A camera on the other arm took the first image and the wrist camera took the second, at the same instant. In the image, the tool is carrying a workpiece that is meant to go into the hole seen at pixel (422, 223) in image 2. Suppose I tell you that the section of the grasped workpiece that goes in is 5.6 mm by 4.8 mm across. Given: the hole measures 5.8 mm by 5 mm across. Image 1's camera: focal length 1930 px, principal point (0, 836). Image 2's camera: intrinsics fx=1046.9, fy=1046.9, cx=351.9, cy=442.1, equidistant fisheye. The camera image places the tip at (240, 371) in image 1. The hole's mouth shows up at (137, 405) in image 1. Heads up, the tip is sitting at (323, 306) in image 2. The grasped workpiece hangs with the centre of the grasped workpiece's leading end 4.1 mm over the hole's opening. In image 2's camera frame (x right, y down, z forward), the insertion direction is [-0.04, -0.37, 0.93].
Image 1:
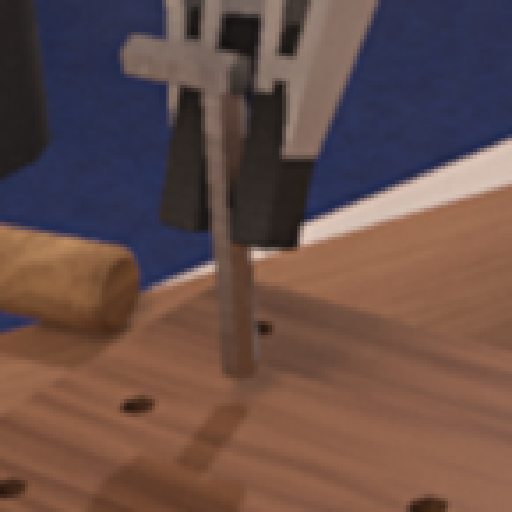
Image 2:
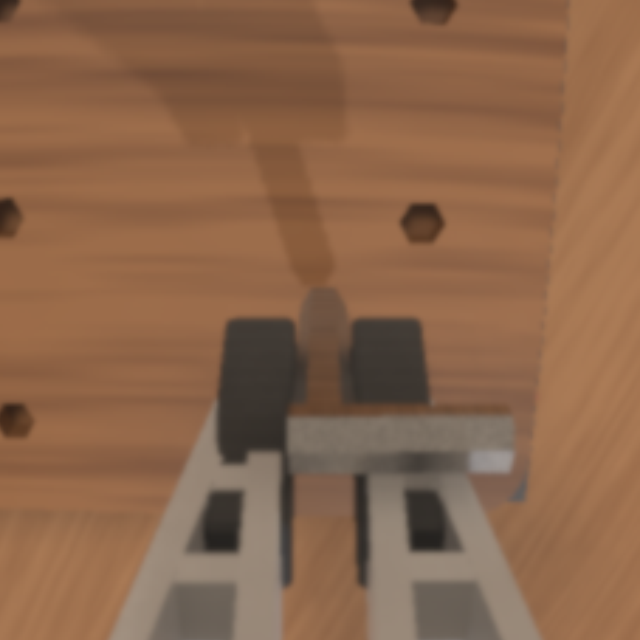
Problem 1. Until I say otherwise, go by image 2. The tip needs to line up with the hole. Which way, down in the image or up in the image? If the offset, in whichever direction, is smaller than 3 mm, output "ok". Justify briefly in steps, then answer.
Tip at (323, 306), hole at (422, 223)
Gap along the axis ≈ 4.1 mm
Pushed straight in, it lands at (322, 297)
Its miss has a component of 74.0 px down in the image
Scale that way ≈ 8.0 px/mm
Offset = 74.0 / 8.0 = 9.2 mm
Answer: up
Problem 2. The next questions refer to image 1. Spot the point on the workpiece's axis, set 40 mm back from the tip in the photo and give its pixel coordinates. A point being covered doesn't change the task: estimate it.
(223, 95)
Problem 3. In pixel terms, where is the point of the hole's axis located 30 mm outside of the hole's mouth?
(115, 209)
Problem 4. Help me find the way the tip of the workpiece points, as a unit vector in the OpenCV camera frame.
[0.14, 0.74, 0.66]
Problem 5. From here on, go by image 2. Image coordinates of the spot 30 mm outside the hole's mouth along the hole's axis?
(457, 278)
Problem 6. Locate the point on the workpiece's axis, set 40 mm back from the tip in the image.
(323, 426)
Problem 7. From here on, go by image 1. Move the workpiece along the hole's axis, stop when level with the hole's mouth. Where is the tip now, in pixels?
(242, 397)
